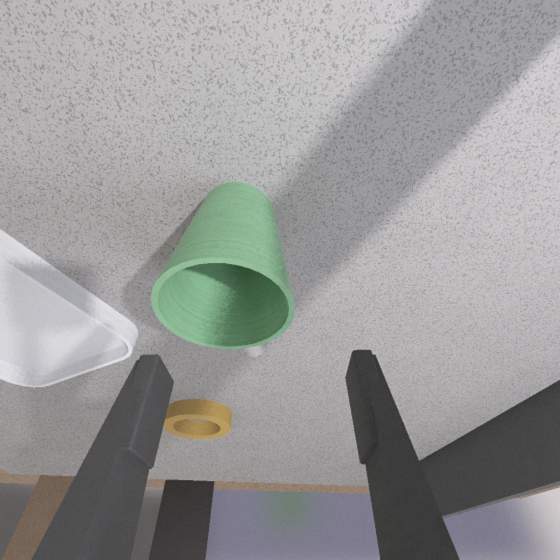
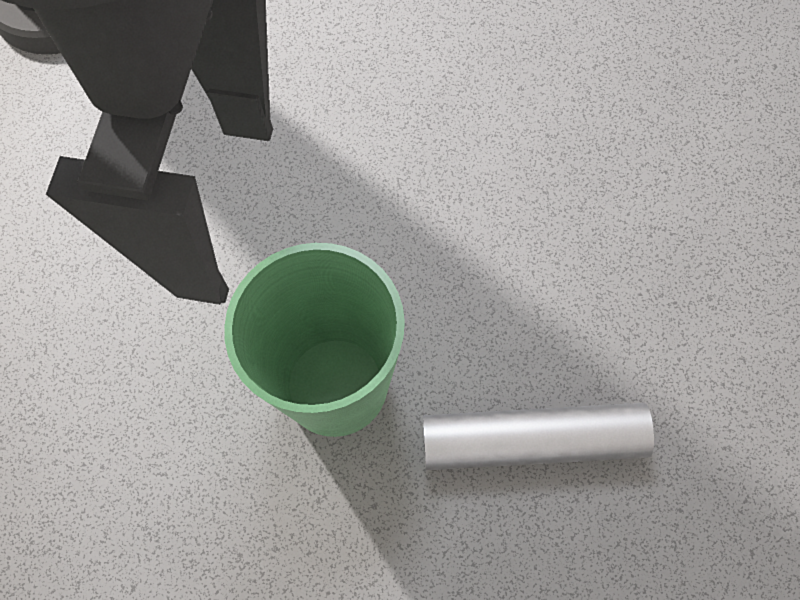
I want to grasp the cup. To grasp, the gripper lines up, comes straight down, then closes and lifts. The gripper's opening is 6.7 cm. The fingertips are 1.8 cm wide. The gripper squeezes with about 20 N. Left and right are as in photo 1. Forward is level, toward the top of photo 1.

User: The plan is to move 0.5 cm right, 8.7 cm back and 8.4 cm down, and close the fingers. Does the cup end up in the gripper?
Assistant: No

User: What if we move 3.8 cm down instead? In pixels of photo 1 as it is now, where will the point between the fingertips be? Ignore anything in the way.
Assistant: (260, 290)

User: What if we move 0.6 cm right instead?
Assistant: (273, 366)

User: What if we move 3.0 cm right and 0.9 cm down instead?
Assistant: (334, 345)

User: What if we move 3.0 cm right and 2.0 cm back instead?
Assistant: (331, 390)
